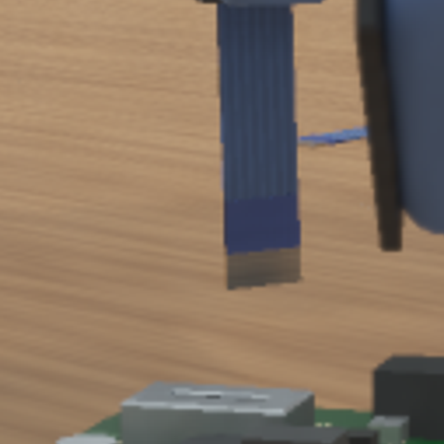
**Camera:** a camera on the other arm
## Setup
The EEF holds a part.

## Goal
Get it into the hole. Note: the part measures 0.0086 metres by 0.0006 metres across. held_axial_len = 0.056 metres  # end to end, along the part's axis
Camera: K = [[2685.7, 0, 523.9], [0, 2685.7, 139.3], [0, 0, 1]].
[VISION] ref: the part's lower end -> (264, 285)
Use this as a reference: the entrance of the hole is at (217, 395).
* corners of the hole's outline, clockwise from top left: (167, 394), (174, 390), (267, 395), (261, 400)

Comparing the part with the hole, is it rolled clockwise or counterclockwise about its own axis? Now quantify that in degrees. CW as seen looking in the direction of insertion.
counterclockwise, 37 degrees

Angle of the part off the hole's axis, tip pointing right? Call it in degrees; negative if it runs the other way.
1

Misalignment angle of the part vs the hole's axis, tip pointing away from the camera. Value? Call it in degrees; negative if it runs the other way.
2
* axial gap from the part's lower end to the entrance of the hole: 6 mm
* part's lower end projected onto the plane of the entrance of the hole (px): (264, 338)
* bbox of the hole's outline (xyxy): [167, 390, 267, 400]
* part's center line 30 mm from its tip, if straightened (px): (260, 16)
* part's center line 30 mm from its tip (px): (254, 17)
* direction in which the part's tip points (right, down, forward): [0.02, 0.98, 0.18]

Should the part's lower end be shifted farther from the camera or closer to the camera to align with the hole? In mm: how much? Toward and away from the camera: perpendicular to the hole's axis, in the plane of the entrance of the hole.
closer, 27 mm

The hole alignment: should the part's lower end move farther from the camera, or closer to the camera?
closer
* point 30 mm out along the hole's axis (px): (213, 101)
